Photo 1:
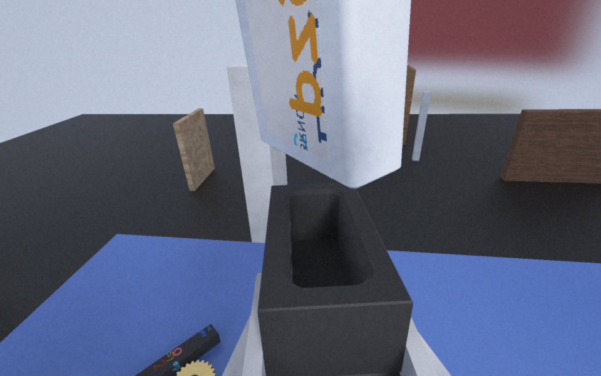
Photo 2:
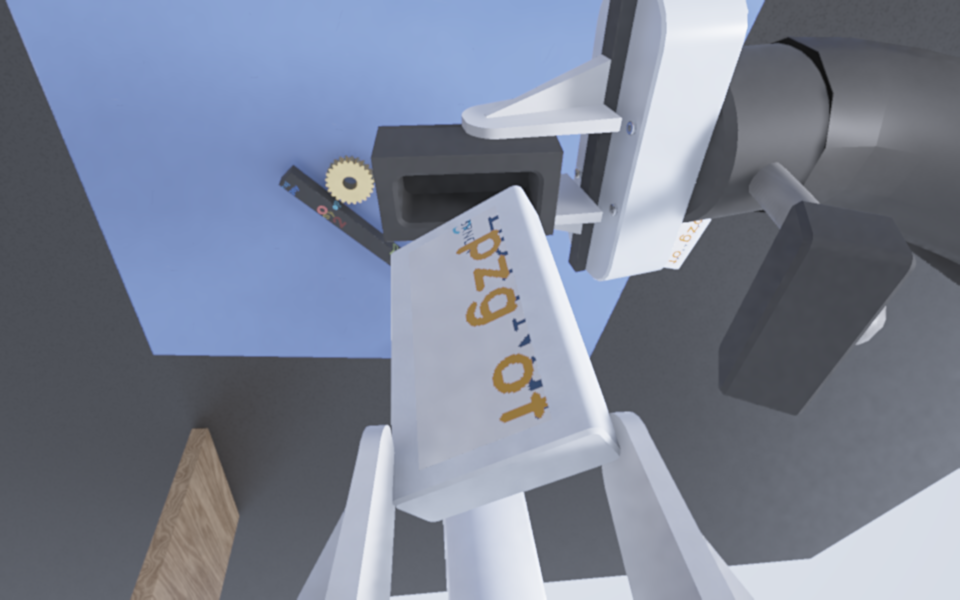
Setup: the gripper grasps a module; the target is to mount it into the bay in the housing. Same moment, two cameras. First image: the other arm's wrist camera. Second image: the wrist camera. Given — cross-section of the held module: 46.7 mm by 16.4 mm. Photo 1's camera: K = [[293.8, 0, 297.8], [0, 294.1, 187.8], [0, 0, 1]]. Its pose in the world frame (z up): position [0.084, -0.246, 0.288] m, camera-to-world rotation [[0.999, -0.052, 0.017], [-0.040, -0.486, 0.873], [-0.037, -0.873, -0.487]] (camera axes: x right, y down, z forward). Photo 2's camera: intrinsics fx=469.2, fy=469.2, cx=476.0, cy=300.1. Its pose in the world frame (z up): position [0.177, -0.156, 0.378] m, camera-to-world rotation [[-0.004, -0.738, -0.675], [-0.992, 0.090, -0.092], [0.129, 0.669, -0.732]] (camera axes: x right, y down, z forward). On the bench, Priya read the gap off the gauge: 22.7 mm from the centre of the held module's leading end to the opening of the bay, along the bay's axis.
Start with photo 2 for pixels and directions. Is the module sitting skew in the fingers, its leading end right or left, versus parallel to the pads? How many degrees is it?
Left, 3.8°
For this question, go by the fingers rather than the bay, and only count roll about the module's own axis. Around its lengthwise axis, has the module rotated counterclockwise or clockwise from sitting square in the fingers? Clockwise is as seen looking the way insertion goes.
Counterclockwise
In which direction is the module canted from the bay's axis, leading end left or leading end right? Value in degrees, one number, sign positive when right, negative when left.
-3.6
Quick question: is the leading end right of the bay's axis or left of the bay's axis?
Left
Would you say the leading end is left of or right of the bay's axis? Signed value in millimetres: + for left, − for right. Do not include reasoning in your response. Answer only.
3
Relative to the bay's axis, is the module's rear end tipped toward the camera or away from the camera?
Away
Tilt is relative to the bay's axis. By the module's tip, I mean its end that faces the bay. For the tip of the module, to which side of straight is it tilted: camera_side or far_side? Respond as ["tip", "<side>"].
["tip", "camera_side"]
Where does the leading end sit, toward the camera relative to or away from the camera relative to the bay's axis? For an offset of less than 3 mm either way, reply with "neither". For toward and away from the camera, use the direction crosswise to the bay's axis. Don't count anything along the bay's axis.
neither
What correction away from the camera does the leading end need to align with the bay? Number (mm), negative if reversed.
0
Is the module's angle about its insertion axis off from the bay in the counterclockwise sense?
Yes.
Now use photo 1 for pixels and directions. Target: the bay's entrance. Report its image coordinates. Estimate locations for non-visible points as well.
[320, 225]
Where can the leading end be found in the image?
[319, 152]
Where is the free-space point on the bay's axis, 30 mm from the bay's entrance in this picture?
[319, 129]
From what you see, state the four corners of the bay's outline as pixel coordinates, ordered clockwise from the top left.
[288, 192], [337, 189], [371, 279], [290, 284]
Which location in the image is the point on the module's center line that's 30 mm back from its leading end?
[309, 35]
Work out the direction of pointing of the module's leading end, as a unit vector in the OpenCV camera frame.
[0.12, 0.87, 0.49]
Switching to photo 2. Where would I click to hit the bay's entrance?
[468, 200]
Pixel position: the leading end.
[463, 236]
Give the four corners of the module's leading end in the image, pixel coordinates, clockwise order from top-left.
[391, 254], [516, 184], [536, 218], [417, 280]
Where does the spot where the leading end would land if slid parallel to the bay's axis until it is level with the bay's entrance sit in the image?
[460, 199]
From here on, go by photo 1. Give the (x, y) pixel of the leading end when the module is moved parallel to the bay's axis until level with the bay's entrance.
[320, 220]
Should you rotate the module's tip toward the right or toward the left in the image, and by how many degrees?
Toward the left, 4.2°
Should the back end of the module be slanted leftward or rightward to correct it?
It should be slanted rightward.
